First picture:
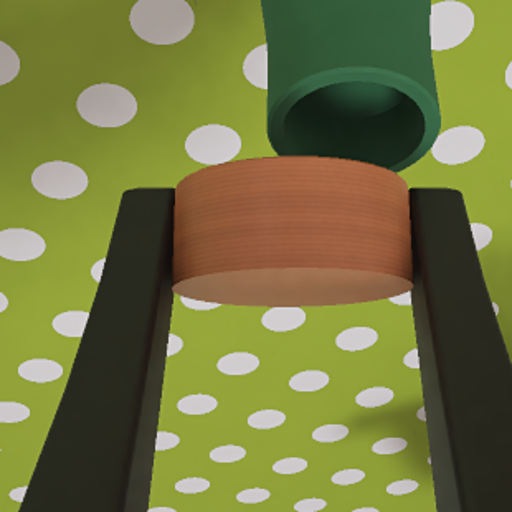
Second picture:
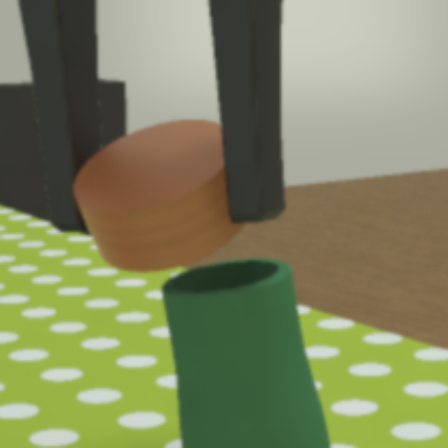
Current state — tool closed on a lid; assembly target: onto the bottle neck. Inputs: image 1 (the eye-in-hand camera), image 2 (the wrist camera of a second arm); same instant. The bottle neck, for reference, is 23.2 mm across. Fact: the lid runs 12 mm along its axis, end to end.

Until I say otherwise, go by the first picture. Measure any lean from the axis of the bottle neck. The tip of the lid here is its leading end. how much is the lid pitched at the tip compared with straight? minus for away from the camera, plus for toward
+22°
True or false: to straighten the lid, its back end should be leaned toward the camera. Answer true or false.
true
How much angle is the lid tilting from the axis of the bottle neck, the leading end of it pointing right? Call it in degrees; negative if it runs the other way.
0
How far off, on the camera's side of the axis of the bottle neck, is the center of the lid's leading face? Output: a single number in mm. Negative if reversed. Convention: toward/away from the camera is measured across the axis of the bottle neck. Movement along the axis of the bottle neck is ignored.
0.4
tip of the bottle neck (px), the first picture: [353, 131]
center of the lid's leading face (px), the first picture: [291, 190]
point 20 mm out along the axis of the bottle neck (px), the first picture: [361, 259]
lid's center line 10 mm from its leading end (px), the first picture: [292, 269]
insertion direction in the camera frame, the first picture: [0.00, -0.76, 0.65]
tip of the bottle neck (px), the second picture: [225, 275]
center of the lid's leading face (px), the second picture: [175, 223]
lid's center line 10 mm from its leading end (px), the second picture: [157, 175]
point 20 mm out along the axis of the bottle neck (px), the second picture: [207, 163]
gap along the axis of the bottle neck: 9.9 mm
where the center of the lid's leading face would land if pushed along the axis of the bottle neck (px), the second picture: [184, 277]
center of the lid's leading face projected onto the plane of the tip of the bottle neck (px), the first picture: [291, 131]
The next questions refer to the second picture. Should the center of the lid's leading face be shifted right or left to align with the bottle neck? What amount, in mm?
7.2 mm right
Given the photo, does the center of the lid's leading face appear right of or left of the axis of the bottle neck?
left
